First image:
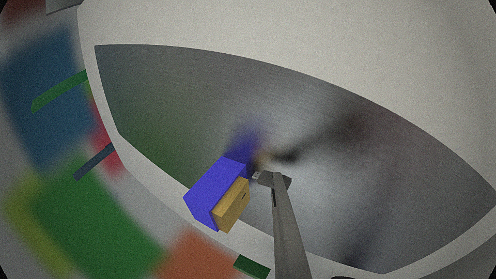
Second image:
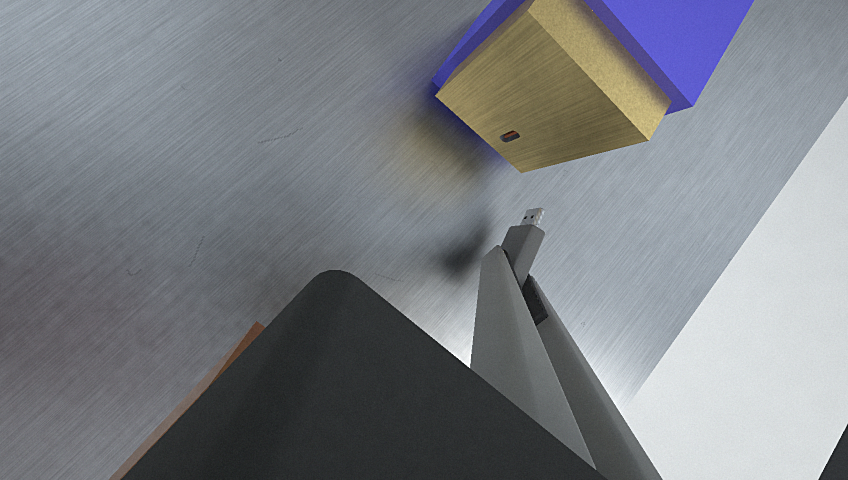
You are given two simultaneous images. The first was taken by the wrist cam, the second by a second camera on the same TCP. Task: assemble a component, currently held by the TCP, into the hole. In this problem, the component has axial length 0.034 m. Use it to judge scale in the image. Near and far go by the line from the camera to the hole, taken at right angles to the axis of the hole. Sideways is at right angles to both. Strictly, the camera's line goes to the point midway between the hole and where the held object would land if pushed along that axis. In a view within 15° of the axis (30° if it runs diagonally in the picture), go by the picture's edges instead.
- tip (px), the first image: [253, 174]
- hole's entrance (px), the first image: [243, 196]
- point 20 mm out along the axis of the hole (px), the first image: [262, 203]
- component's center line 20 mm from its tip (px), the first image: [274, 180]
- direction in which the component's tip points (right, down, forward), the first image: [-0.85, -0.16, 0.51]
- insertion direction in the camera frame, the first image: [-0.88, -0.25, 0.41]
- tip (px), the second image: [535, 210]
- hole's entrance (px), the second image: [509, 136]
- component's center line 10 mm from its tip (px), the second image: [523, 237]
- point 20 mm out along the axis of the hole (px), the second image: [471, 193]
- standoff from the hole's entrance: 6.4 mm
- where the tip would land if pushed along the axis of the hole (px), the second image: [546, 194]
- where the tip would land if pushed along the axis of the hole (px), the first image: [247, 172]

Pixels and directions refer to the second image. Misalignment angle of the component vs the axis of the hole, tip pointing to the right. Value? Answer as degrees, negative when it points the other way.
-8

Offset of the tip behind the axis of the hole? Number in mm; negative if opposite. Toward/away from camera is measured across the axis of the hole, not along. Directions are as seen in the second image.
19.3

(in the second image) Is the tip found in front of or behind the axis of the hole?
behind

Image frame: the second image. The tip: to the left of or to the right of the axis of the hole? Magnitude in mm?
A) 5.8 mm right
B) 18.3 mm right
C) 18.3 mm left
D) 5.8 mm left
B

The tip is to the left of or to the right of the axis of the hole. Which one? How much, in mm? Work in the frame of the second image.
18.3 mm right
